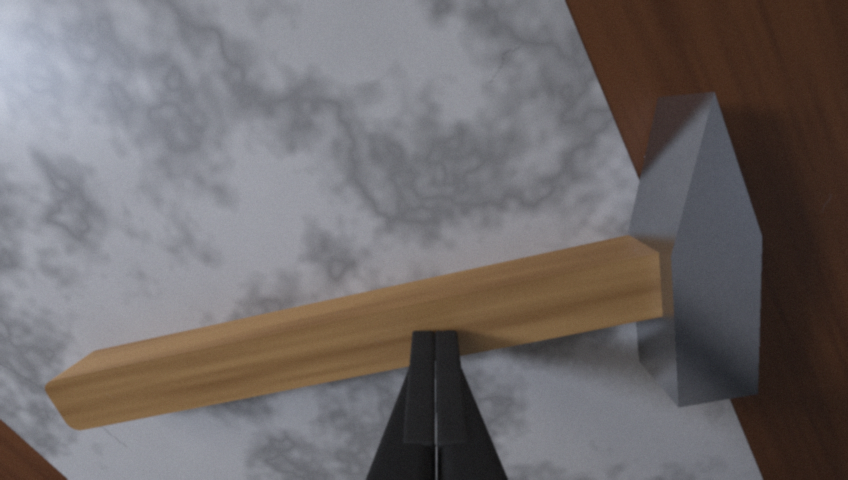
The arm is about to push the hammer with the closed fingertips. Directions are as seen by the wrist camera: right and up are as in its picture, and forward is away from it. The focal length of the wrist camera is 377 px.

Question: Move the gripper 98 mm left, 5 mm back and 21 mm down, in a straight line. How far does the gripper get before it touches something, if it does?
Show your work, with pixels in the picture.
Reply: Path of the gripper's tip: (434, 348) to (58, 436)
Height above the table: 16 mm to 30 mm
Nothing is in the way.
Answer: All the way
